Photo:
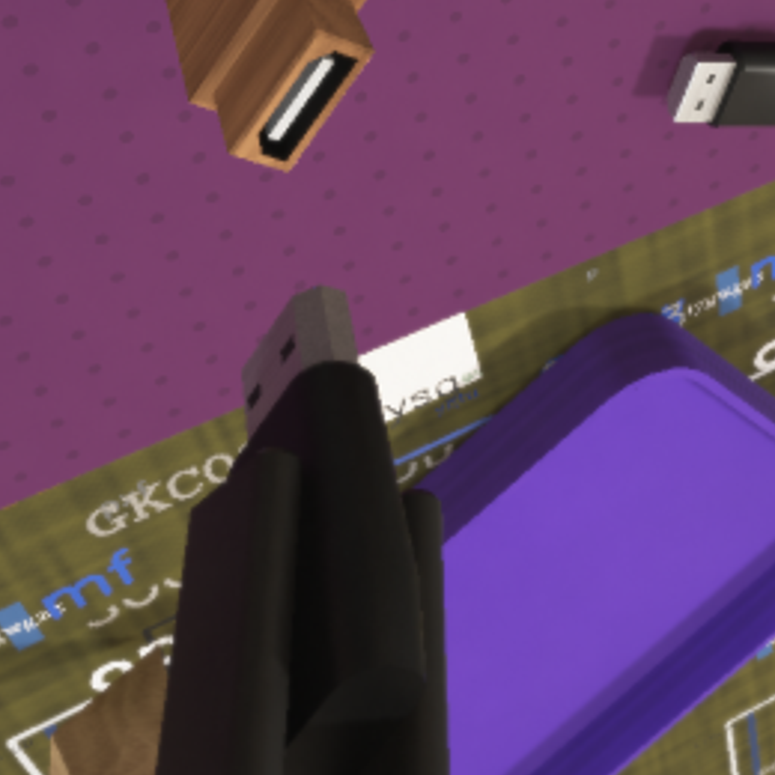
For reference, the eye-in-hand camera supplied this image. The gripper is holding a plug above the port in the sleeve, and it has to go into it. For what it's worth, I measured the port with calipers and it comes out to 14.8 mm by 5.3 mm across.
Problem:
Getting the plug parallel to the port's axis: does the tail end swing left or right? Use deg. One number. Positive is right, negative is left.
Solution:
+6
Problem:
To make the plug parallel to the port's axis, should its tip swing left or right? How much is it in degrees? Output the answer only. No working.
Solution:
Left, 6°
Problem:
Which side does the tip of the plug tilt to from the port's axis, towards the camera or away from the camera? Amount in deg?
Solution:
Away, 2°
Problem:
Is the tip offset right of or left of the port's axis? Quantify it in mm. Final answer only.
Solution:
Left, 8.2 mm
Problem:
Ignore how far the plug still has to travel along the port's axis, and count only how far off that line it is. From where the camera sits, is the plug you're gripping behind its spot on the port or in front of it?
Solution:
Behind
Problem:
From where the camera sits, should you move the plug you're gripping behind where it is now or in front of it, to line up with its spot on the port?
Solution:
In front
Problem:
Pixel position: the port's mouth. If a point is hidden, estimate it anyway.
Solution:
(302, 104)
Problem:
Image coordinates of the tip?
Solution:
(287, 336)
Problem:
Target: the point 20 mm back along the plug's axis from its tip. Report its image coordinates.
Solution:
(318, 567)
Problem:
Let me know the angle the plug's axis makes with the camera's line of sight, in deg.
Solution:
52°
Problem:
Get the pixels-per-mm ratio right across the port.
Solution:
9.4
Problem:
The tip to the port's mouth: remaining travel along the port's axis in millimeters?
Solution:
20.3 mm
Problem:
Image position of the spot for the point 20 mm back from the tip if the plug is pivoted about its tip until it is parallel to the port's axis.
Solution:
(347, 561)
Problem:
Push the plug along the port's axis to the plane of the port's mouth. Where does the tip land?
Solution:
(244, 175)
